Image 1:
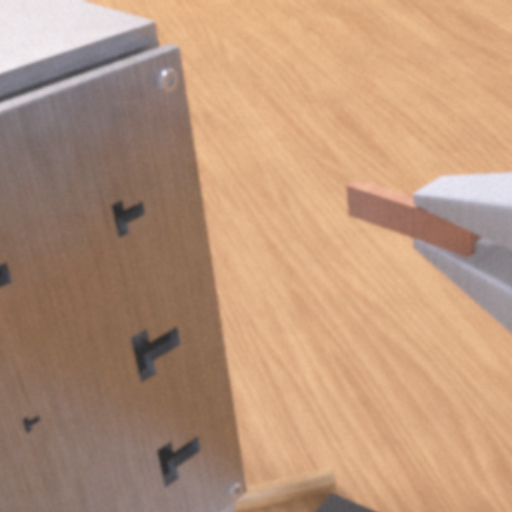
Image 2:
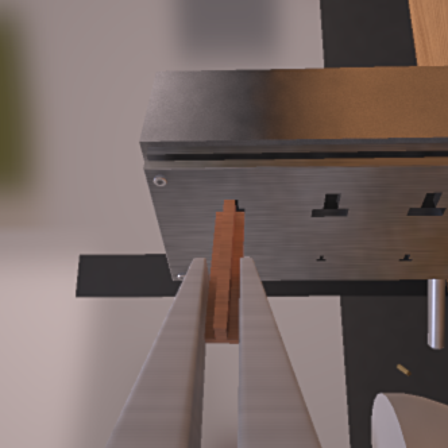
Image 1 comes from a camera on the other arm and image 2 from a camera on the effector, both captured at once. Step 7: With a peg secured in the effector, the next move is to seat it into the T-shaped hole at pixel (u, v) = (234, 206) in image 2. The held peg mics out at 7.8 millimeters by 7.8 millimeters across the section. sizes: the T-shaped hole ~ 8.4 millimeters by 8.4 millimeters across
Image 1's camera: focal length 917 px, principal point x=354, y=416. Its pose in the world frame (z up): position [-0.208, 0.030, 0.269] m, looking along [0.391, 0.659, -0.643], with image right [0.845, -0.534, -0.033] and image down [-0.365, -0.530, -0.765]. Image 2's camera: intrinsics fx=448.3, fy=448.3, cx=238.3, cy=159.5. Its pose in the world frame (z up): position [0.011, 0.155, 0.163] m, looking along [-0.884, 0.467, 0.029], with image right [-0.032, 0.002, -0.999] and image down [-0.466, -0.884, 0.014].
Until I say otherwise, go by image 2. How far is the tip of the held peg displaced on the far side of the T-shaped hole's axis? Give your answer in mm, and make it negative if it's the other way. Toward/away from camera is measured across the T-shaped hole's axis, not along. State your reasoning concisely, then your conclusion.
Image 2: tip at x=230, y=208, T-shaped hole at x=234, y=206
Image 1: tip at x=357, y=194, T-shaped hole at x=129, y=214
Let g be the gap along the axis, d the offset away from image 2's camera, and s the offset to the right in image 2
s ≈ -1.2 mm
In image 2 it looks 0.5 mm out along the axis: 0.78 g + 0.62 d = 0.5
In image 1 it looks 45.7 mm out along the axis: 0.66 g - 0.58 d + 0.47 s = 45.7
Solving: g = 33.6 mm, d = -41.5 mm
Answer: -41.5
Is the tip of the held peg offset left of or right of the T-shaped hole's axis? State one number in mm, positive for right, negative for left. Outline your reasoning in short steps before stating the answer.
Tip at x=230, y=208, T-shaped hole at x=234, y=206
Gap along the axis ≈ 33.5 mm
Pushed straight in, it lands at x=232, y=126
Its miss has a component of 3.5 px left
Scale that way ≈ 2.8 px/mm
Offset = 3.5 / 2.8 = 1.2 mm
Answer: -1.2
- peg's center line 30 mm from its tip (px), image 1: x=460, y=228
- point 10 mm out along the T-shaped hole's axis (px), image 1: x=157, y=227
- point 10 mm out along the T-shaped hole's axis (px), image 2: x=233, y=227
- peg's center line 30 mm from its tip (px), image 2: x=222, y=313
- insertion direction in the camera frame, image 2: [0.01, -0.71, 0.70]
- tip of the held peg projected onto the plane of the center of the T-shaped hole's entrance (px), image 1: x=258, y=157
